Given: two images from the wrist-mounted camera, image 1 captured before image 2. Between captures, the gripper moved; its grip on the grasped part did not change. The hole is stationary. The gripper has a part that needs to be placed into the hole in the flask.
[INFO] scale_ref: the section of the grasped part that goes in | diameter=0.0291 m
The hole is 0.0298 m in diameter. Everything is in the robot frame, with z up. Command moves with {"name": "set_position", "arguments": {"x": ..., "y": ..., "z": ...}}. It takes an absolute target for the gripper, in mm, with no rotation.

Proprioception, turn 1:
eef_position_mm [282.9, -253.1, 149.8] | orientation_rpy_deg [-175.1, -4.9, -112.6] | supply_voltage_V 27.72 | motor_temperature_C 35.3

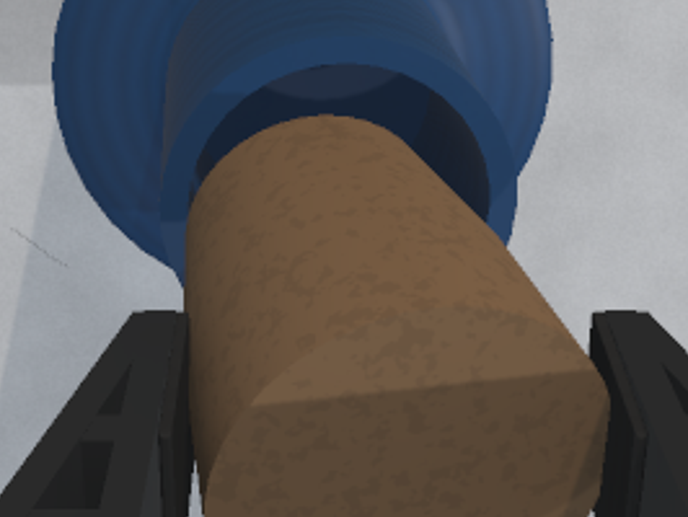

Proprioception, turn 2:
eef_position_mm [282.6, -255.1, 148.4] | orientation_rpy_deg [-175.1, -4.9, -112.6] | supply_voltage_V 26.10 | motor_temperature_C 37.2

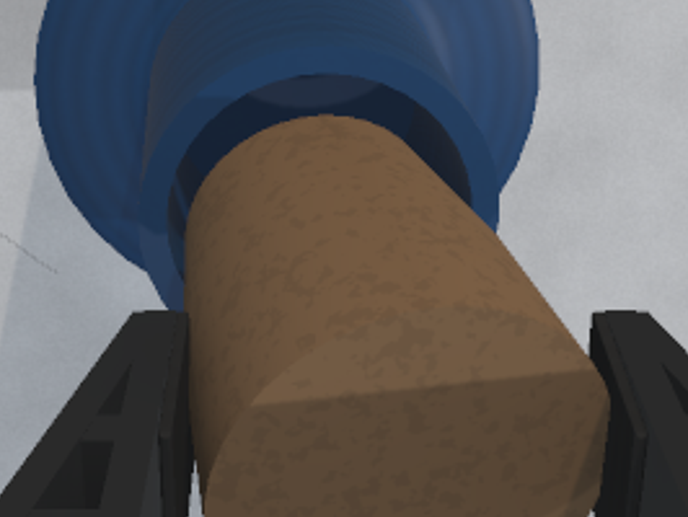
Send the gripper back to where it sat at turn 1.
{"name": "set_position", "arguments": {"x": 282.9, "y": -253.1, "z": 149.8}}

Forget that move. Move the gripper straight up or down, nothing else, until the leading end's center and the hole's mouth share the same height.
{"name": "set_position", "arguments": {"x": 282.6, "y": -255.1, "z": 145.9}}

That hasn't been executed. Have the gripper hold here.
{"name": "set_position", "arguments": {"x": 282.6, "y": -255.1, "z": 148.4}}
